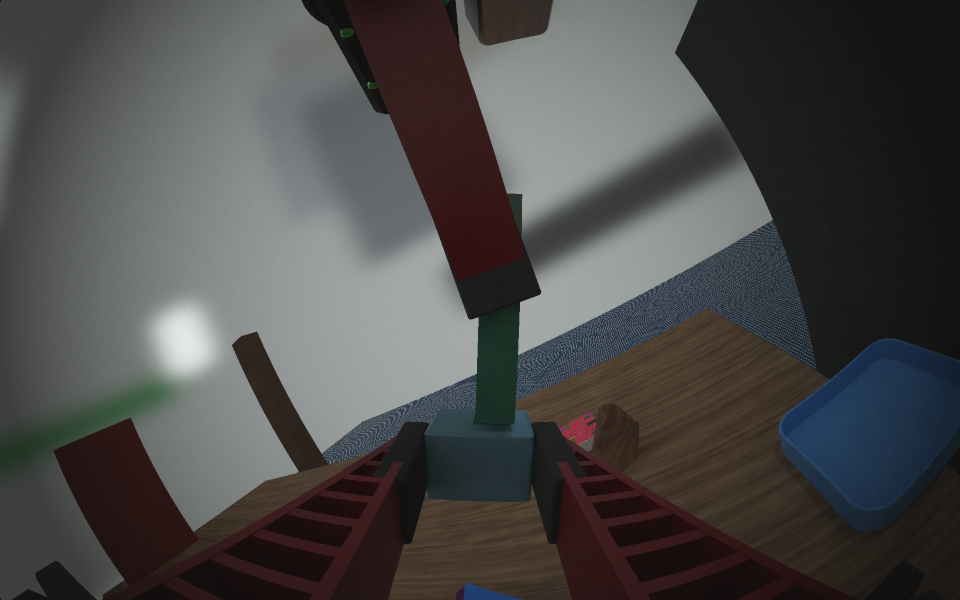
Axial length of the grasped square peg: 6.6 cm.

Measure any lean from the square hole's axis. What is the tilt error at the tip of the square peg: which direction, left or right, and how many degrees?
Left, 2°

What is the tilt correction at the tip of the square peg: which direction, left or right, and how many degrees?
Right, 2°

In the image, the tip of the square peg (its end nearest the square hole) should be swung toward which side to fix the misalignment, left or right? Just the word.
right

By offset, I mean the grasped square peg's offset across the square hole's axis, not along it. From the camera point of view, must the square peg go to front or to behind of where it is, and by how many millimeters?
To behind, 7.0 mm
